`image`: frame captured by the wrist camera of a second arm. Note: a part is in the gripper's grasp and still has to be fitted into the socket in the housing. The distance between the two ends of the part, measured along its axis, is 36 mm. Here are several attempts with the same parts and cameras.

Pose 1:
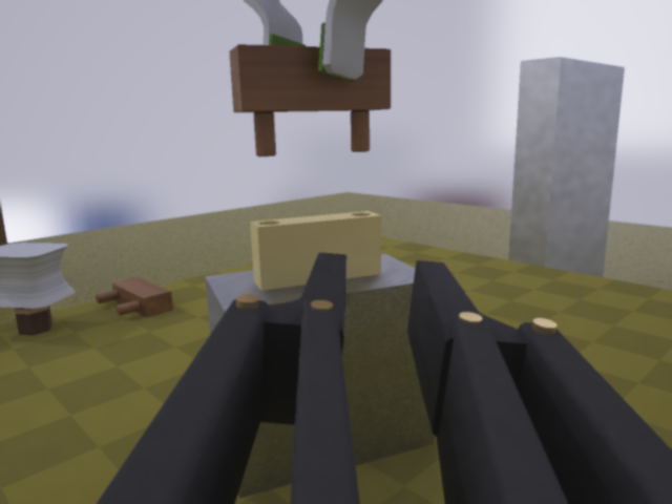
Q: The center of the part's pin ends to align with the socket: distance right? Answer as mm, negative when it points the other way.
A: -0.1

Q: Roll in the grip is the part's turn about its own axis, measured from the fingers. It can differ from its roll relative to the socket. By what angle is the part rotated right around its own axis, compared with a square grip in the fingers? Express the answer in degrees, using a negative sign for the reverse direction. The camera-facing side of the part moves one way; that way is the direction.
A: -26

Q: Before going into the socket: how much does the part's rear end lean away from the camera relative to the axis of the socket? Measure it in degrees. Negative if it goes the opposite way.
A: 0

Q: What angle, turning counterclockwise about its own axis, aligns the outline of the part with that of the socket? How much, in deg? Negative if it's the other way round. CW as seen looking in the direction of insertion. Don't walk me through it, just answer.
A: 0

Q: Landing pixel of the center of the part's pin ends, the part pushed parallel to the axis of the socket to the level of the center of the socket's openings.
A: (317, 218)

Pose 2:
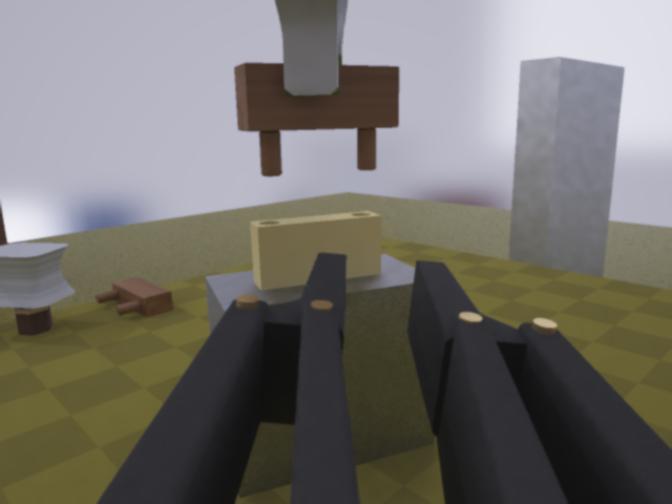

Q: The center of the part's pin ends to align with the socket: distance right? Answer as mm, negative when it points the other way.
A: -2.1

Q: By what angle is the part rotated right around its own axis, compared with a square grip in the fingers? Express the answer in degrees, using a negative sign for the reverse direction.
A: +27

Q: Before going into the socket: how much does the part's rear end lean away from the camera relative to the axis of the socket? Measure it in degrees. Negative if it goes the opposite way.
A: -1

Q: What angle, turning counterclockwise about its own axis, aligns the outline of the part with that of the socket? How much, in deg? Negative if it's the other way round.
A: -2

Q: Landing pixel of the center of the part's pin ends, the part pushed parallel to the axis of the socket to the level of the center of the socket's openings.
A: (322, 221)

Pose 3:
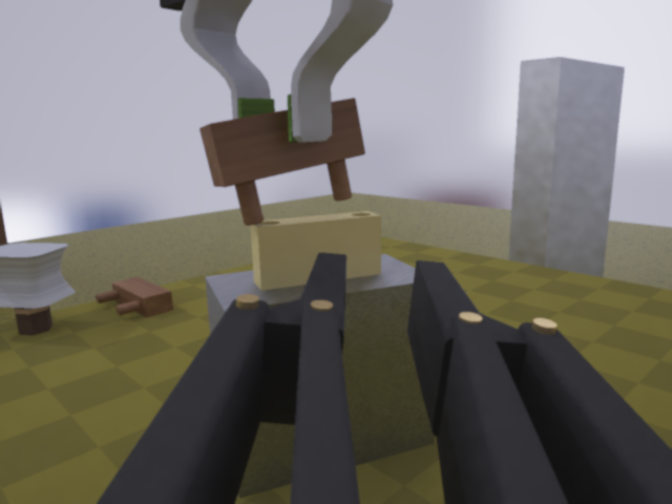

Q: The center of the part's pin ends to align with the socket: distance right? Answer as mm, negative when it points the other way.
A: +5.9

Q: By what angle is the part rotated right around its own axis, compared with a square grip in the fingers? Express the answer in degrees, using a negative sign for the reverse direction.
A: -23

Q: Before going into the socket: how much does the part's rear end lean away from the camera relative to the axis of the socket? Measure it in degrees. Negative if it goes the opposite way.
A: +1

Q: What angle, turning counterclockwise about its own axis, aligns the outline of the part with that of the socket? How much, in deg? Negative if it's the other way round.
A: -6

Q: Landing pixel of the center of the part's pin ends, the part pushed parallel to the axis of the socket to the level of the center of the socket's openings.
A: (301, 220)

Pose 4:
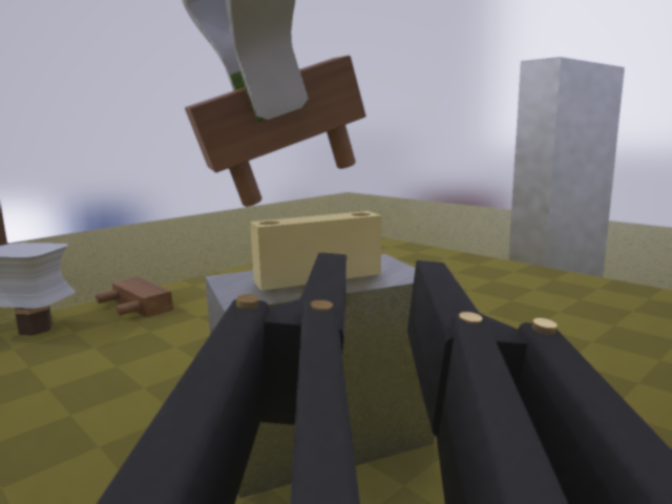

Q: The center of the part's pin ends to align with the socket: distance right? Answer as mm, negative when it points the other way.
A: +5.2

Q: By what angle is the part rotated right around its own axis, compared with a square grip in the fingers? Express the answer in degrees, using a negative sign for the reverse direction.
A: 0

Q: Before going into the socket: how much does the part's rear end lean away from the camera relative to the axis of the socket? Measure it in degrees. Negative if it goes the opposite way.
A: -9

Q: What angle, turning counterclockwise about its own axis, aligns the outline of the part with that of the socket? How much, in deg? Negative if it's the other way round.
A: 0

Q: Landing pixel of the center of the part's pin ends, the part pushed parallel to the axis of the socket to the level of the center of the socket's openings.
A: (302, 223)

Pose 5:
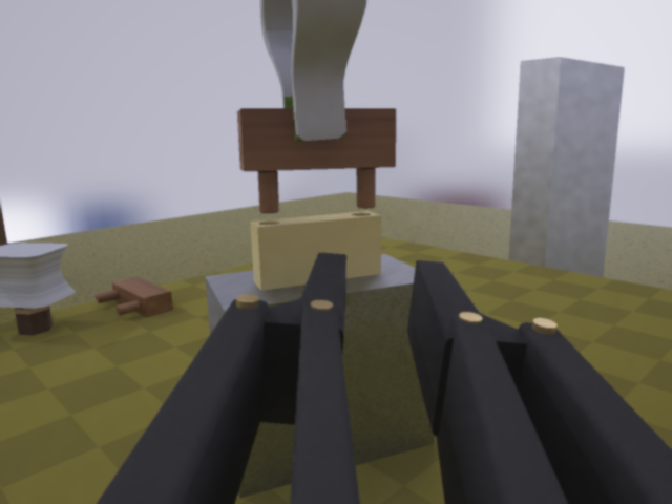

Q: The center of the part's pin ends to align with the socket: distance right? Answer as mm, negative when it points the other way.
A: -1.0

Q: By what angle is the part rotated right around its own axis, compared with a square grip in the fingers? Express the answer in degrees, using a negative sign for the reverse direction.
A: 0

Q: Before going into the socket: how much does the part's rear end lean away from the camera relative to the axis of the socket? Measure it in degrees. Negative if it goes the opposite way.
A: +2

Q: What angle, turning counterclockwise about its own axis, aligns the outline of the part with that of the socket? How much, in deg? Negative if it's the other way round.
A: +7

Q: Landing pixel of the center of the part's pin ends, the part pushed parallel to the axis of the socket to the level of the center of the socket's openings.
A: (319, 219)

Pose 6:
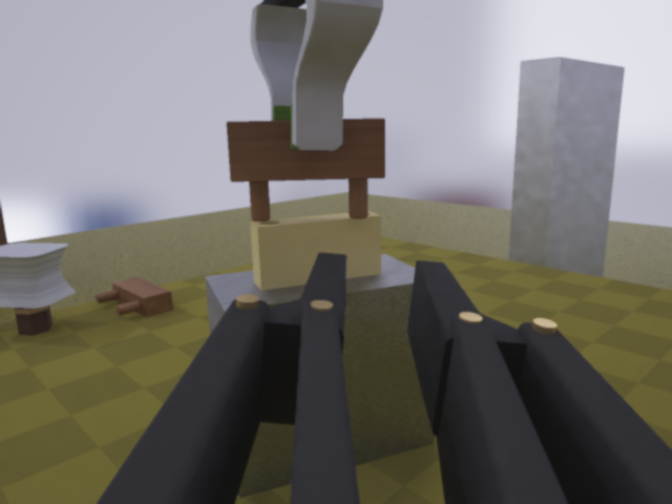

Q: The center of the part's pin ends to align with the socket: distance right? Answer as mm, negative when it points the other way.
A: +2.6

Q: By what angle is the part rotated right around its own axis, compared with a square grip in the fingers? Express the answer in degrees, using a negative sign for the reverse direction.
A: -20

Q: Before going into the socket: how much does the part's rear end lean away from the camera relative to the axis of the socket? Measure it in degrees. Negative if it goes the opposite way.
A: 0

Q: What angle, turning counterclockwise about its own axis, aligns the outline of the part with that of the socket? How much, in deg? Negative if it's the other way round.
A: +20

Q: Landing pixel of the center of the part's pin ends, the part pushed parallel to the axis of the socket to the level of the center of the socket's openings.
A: (309, 219)

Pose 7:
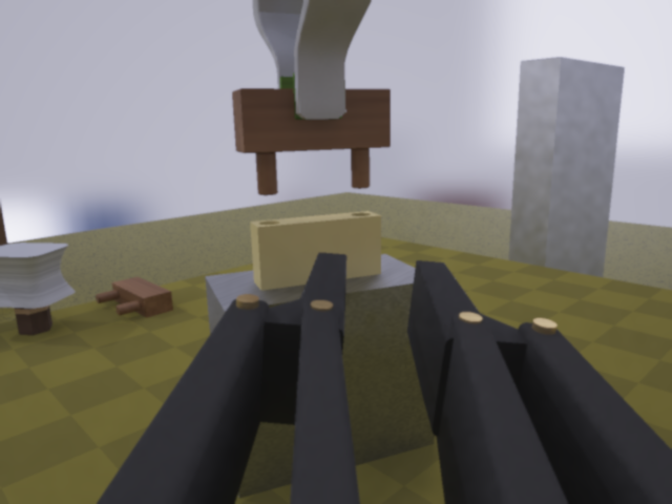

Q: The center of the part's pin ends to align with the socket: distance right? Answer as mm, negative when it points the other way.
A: 0.0

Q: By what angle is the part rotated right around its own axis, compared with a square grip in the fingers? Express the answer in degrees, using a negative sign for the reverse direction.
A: 0

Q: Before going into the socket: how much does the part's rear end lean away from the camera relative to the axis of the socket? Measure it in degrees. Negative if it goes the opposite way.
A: 0

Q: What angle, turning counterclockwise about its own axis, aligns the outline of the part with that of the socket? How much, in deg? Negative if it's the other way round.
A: 0

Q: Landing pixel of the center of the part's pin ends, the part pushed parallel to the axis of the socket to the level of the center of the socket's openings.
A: (316, 218)

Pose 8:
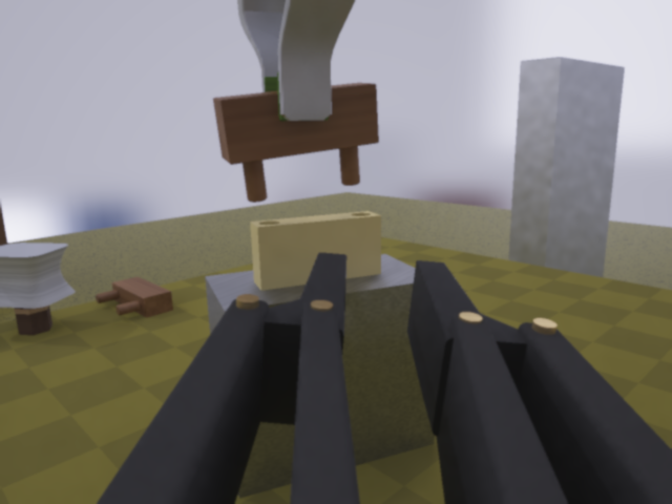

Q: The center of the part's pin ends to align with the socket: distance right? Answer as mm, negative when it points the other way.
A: +3.8

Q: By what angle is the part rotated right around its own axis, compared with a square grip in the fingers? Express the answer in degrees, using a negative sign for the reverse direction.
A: 0

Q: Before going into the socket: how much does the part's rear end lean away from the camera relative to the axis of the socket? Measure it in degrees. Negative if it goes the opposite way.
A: -7

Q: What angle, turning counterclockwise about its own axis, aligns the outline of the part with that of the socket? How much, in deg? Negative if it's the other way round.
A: 0

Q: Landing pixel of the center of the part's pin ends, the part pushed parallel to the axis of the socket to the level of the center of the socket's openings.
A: (306, 219)
